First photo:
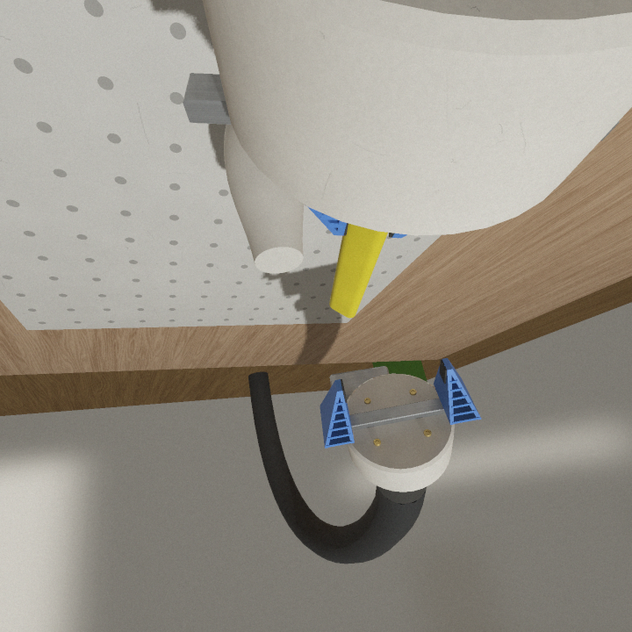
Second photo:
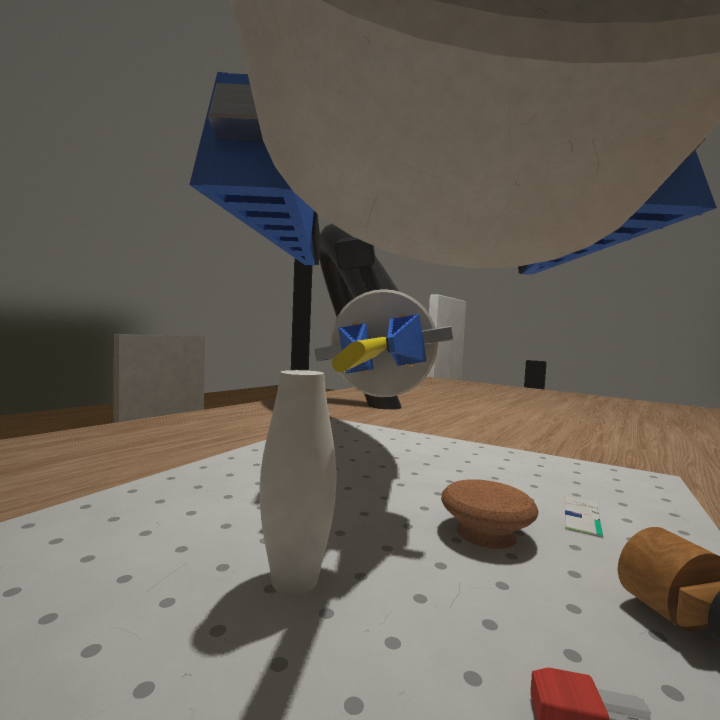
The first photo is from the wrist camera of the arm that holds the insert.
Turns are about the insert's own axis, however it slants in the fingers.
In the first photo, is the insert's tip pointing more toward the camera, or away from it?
away
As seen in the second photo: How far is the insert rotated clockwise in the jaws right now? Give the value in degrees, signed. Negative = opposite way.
-30.2
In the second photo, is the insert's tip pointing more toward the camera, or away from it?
toward
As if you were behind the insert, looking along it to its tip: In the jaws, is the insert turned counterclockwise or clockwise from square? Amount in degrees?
clockwise, 30.2°
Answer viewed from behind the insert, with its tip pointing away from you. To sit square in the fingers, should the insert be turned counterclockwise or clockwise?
counterclockwise
